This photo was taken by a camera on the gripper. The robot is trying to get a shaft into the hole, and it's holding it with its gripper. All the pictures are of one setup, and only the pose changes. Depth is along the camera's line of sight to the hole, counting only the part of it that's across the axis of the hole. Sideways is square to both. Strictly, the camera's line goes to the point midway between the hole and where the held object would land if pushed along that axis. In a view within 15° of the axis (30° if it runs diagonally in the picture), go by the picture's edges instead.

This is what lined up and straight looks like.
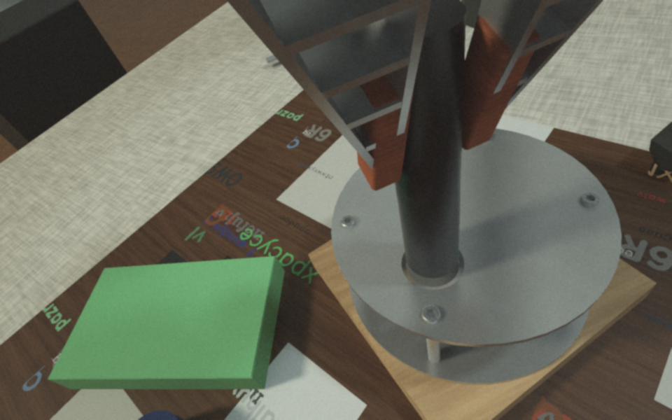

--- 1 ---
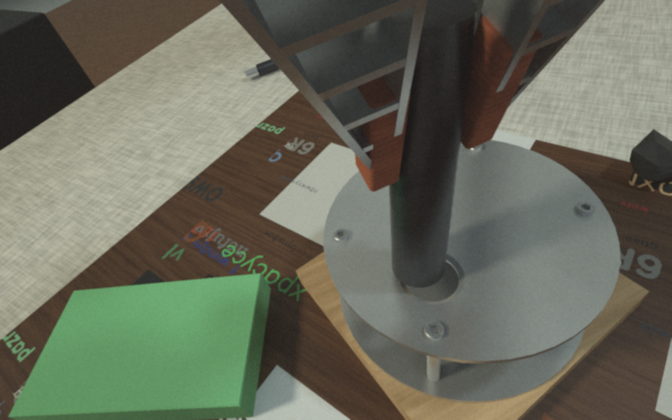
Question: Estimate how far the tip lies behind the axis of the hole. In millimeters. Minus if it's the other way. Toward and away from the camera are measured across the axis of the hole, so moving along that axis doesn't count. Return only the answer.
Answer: 2.4
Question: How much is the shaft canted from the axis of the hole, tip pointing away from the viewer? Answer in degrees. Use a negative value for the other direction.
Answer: -3
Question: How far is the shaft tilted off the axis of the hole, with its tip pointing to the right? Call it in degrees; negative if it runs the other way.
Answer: -3

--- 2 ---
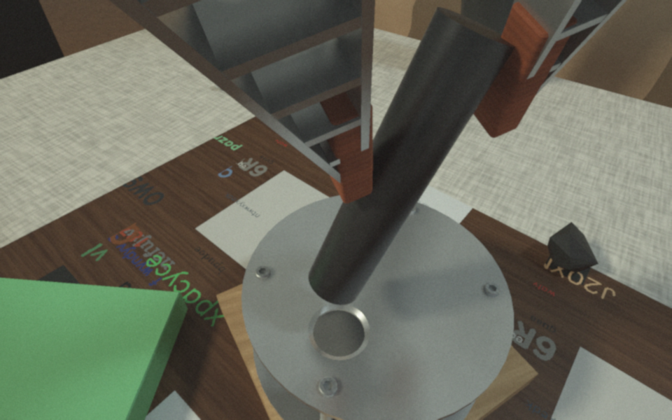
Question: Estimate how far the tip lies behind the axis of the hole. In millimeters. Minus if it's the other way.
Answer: 6.4
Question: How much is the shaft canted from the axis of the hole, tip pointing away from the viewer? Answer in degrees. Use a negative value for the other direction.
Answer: -7
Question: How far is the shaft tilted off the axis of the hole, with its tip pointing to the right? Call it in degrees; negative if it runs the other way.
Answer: -18

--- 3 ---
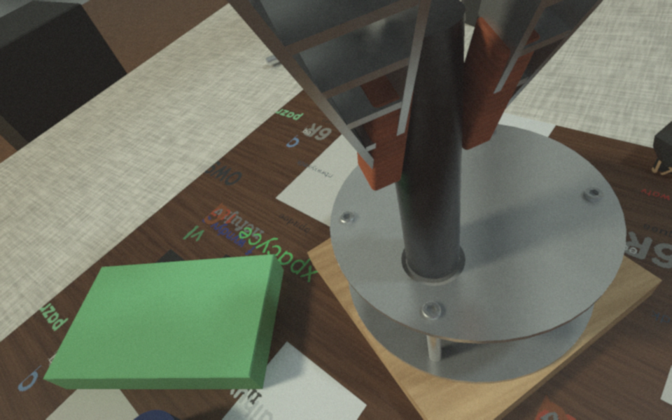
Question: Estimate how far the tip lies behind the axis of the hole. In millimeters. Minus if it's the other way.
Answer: 0.1
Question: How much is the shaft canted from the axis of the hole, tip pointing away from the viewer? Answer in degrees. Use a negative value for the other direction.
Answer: 0
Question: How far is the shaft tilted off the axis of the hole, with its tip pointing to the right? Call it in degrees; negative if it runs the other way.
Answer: 0

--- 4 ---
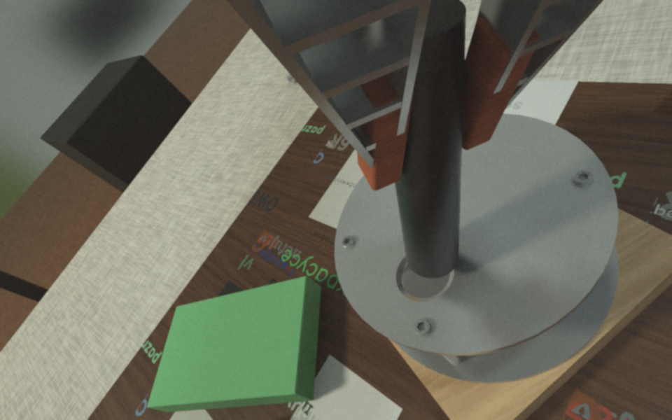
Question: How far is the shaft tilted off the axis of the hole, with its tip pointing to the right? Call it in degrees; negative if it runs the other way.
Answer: -17

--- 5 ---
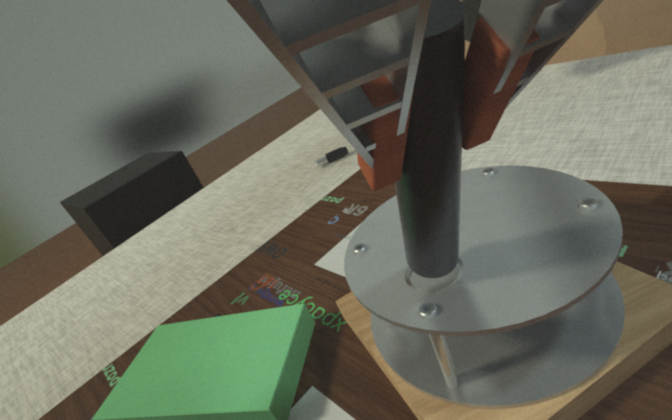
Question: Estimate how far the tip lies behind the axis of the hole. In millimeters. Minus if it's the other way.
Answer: -4.1
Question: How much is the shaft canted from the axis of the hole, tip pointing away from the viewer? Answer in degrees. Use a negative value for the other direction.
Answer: 20
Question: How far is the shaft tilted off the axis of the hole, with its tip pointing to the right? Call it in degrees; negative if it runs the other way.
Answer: -7

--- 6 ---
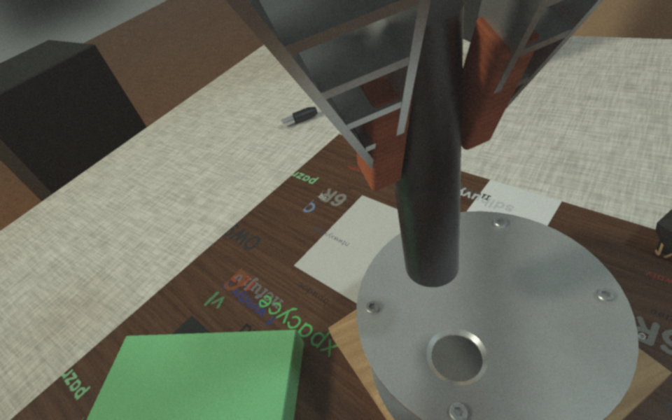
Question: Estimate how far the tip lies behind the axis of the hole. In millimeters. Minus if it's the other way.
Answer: 16.3
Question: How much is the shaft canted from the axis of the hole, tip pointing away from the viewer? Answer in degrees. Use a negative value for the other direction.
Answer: 0
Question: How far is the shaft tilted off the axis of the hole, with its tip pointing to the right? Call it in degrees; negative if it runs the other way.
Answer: 0

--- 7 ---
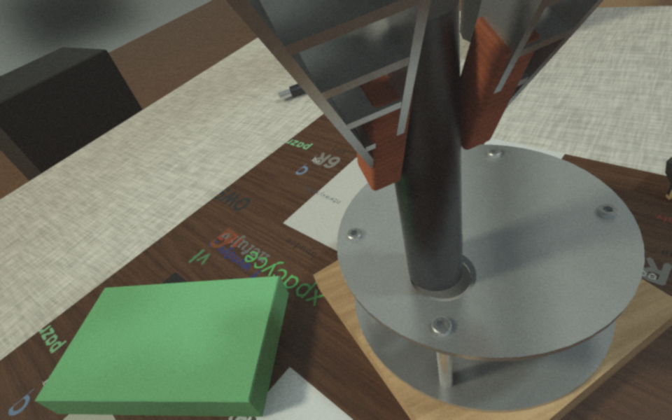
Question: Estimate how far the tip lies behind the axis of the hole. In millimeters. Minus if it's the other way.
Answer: 0.8
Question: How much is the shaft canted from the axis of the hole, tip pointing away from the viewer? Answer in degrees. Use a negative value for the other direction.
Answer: 0
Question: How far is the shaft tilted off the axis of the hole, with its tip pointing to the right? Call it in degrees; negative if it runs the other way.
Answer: 0
